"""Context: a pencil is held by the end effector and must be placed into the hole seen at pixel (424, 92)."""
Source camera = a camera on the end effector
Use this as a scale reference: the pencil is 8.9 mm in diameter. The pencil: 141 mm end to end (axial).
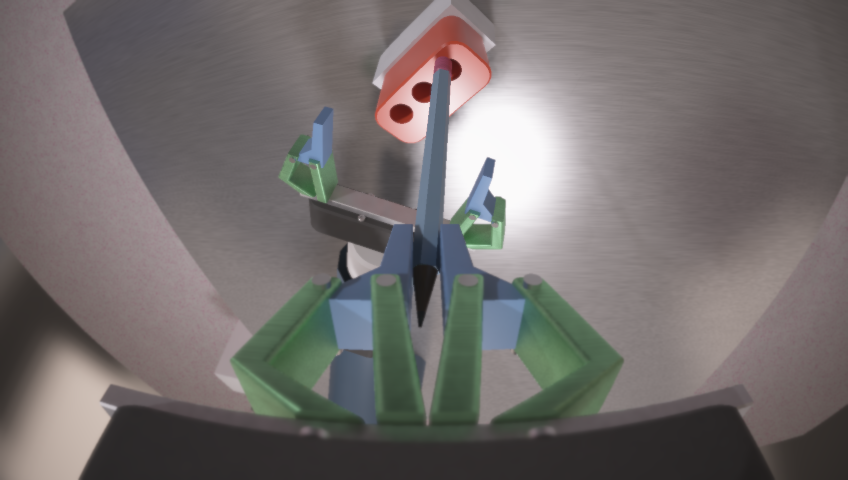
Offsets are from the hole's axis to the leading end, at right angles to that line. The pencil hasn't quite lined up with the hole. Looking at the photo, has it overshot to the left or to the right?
It has overshot to the right.

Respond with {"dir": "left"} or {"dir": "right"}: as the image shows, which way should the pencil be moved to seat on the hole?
{"dir": "left"}

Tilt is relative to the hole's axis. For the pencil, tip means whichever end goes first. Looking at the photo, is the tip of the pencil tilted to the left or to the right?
To the right.

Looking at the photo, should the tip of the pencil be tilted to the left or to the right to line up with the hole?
To the left.

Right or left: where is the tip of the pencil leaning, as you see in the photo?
right

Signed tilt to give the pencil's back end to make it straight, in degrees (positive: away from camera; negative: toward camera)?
-3°

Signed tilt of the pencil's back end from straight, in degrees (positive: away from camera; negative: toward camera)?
+3°

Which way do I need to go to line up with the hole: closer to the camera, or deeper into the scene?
Deeper into the scene.

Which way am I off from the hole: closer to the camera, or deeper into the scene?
Closer to the camera.
